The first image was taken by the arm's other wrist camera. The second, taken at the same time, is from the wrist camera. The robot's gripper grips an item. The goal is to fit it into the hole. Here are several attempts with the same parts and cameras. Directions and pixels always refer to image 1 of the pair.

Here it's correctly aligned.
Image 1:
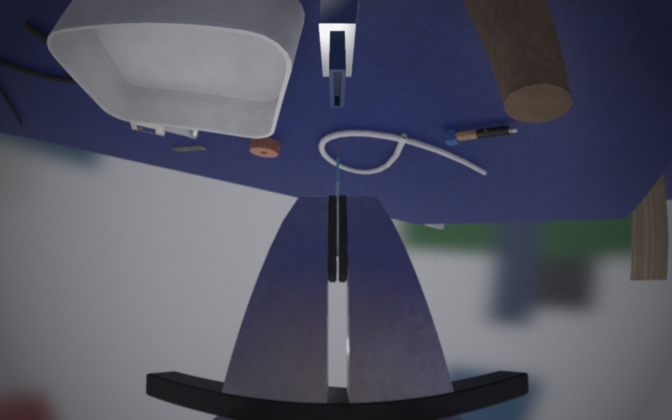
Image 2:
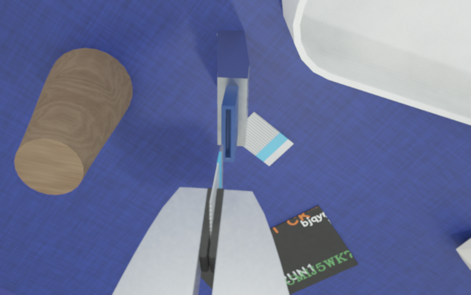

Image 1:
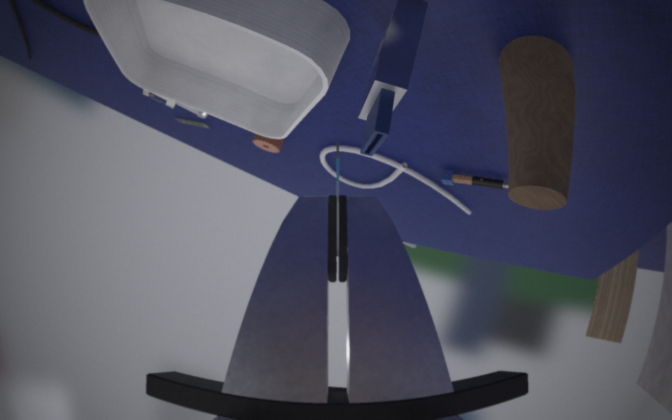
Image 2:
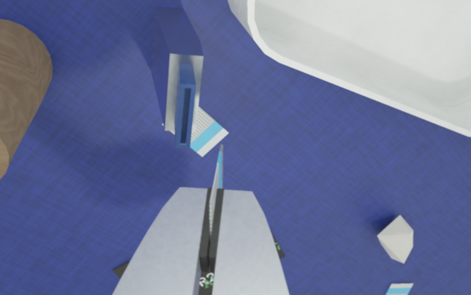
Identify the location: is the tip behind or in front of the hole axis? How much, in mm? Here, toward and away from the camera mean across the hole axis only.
in front, 13.0 mm

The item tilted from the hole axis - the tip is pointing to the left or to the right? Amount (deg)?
left, 12 deg

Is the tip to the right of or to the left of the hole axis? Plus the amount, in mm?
left, 10.1 mm

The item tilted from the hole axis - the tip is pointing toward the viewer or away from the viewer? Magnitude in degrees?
0 deg

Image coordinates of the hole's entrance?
[372, 145]

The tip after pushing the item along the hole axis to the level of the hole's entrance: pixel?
[344, 122]

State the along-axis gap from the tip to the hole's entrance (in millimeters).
10.6 mm

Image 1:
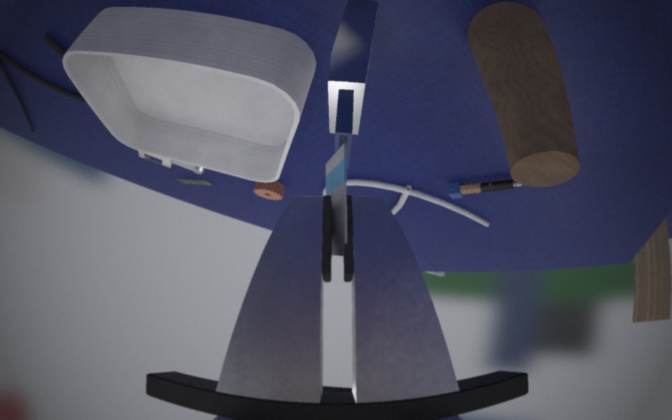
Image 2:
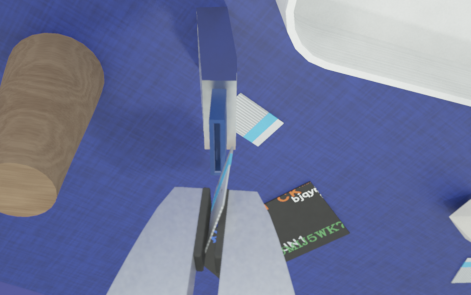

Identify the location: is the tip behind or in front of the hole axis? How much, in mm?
in front, 5.2 mm

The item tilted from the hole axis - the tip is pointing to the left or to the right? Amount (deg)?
left, 4 deg

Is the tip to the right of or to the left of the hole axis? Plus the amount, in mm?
left, 2.1 mm

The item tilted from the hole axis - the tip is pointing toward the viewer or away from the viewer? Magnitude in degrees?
toward, 9 deg

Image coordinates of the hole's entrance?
[342, 152]

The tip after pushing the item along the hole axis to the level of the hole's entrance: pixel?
[335, 143]

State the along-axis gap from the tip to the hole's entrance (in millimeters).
3.7 mm

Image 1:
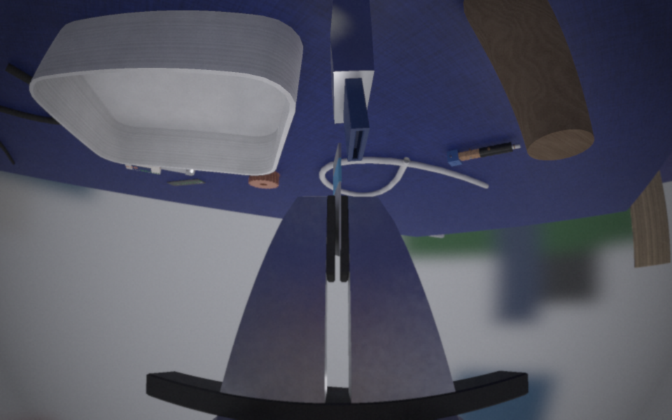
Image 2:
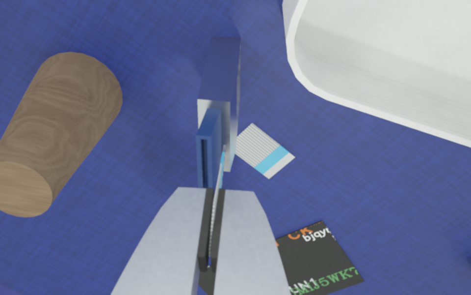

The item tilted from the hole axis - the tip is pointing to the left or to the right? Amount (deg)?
right, 5 deg

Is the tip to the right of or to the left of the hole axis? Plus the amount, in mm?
left, 6.0 mm

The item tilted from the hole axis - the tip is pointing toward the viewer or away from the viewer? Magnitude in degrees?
toward, 3 deg

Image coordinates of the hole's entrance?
[357, 146]

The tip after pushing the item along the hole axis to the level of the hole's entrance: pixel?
[336, 148]

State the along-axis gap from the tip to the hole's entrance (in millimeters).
1.8 mm
